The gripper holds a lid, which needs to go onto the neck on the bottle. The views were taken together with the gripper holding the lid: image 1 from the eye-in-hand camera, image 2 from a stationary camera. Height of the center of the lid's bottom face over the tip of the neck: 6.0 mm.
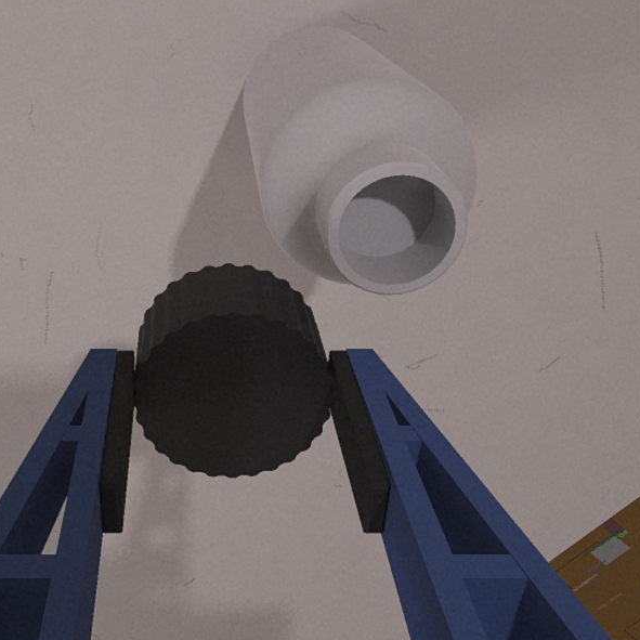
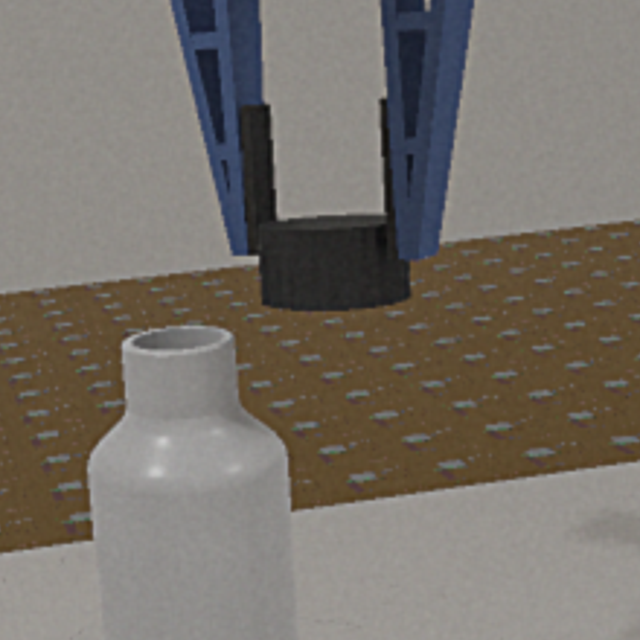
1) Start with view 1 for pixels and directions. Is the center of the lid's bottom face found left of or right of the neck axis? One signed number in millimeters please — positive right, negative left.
-29.8

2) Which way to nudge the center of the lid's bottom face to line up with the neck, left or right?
Right

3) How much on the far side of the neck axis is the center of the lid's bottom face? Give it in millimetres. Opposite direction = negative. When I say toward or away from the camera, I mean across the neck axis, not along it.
+8.1

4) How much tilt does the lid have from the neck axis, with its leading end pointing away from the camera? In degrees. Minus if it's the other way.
-3.8
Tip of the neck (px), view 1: (396, 231)
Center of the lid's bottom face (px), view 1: (228, 344)
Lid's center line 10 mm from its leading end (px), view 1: (231, 380)
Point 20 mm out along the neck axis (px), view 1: (428, 283)
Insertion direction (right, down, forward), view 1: [0.03, -0.41, 0.91]
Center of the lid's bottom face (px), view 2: (335, 299)
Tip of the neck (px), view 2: (177, 339)
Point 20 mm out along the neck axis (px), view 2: (169, 237)
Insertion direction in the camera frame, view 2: [0.08, 0.99, 0.14]
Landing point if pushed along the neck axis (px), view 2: (337, 330)
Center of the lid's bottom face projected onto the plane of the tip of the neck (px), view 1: (227, 327)
